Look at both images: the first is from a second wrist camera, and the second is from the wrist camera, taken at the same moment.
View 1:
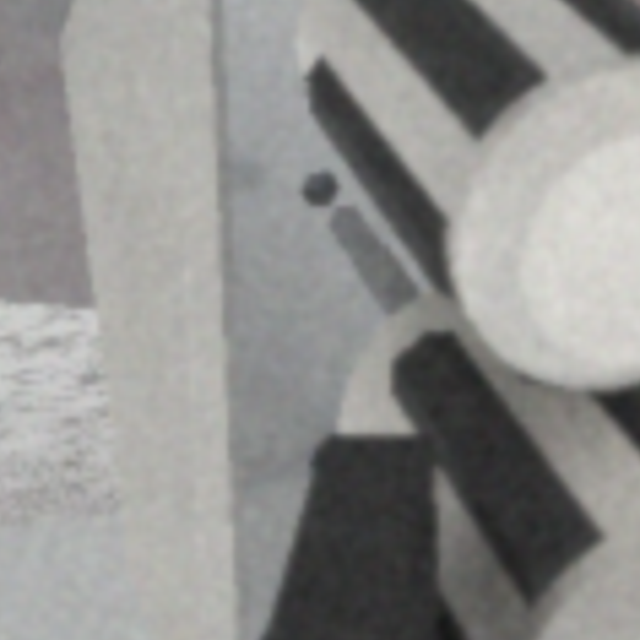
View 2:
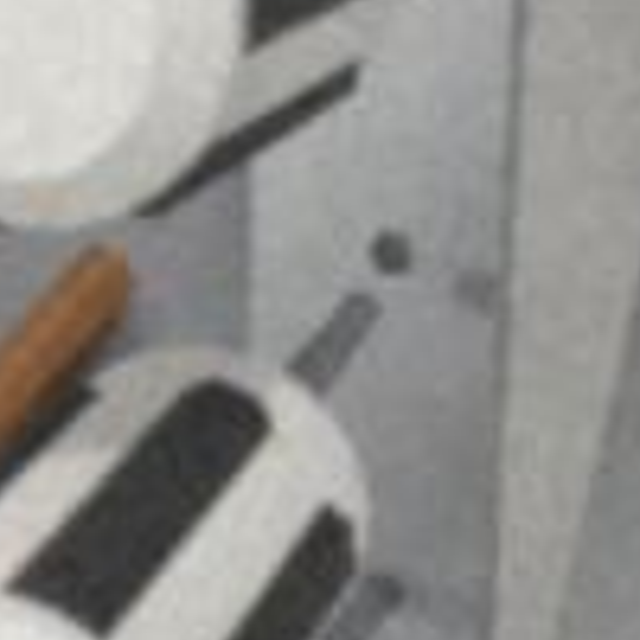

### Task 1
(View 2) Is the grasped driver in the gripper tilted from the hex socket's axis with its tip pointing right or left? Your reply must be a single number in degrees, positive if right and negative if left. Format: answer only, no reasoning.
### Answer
-1
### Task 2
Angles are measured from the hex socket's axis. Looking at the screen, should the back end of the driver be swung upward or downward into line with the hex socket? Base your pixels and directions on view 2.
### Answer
upward
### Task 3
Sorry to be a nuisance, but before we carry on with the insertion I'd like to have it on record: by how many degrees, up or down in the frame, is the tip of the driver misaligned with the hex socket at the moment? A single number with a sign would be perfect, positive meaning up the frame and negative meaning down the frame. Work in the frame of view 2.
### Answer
+4°
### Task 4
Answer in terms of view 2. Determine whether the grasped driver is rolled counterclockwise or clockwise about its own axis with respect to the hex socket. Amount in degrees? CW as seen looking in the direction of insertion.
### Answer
Hard to tell from this view: somewhere between 9 degrees clockwise and 27 degrees counterclockwise. I'd look again from closer, or from another side.
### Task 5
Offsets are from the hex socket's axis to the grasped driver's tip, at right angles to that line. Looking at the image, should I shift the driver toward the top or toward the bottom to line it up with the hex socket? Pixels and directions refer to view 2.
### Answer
Shift it toward the top of the image.
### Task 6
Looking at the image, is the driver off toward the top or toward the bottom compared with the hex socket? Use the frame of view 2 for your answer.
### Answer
It's off toward the bottom of the image.
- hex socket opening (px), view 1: (320, 189)
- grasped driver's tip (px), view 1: (344, 220)
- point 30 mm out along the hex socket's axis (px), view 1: (411, 327)
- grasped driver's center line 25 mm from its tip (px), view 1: (420, 327)
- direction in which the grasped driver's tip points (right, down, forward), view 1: [-0.36, -0.18, 0.92]
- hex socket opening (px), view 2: (391, 253)
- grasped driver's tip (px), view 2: (361, 310)
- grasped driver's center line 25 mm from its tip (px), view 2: (272, 421)
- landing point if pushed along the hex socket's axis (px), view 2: (398, 276)
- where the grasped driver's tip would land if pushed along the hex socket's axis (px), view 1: (313, 173)
